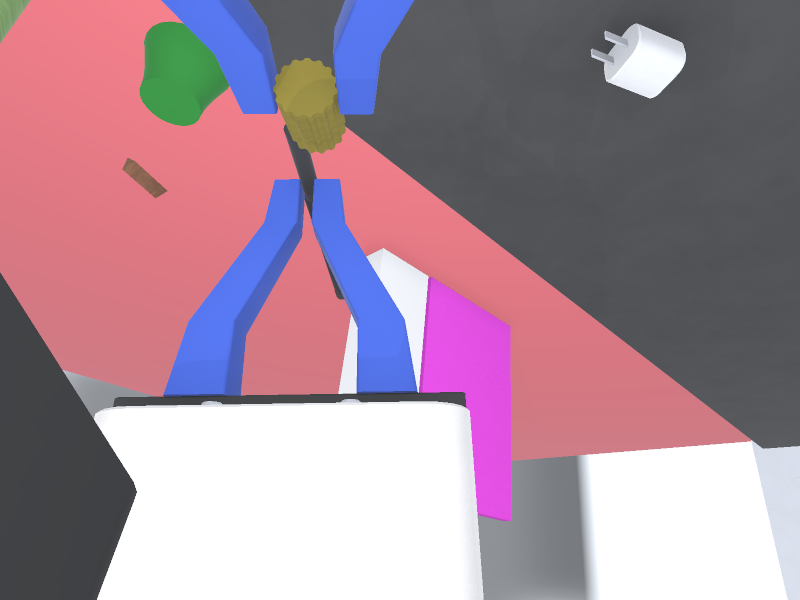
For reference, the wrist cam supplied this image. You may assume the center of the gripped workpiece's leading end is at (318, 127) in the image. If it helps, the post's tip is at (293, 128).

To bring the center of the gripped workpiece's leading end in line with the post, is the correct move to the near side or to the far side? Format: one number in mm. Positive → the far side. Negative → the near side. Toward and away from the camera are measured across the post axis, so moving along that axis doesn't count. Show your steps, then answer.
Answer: Leading end at (318, 127), post at (293, 128)
Gap along the axis ≈ 3.7 mm
Pushed straight on, it lands at (319, 135)
Its miss has a component of 12.8 px to the near side
Scale that way ≈ 2.96 px/mm
Offset = 12.8 / 2.96 = 4.3 mm
=> 4.3

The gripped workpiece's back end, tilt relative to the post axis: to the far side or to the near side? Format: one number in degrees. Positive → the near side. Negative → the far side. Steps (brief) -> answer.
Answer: Leading end at (318, 127)
10 mm back along its center line: (311, 108)
If it were straight, that would be at (312, 103)
The difference has a component of 4.8 px to the near side
At about 3.22 px/mm, that's 4.8 / 3.22 = 1.5 mm
Its back end leans asin(1.5 / 10) = 9° that way, so its leading end points to the far side
=> 9

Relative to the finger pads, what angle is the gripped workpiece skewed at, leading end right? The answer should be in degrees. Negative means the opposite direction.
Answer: 2

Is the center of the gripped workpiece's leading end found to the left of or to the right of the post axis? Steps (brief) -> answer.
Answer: Leading end at (318, 127), post at (293, 128)
Gap along the axis ≈ 3.7 mm
Pushed straight on, it lands at (319, 135)
Its miss has a component of 23.7 px right
Scale that way ≈ 3.52 px/mm
Offset = 23.7 / 3.52 = 6.7 mm
=> Right
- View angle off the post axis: 38 degrees
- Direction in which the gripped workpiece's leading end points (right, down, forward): [0.00, 0.16, 0.99]
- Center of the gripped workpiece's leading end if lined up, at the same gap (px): (291, 120)
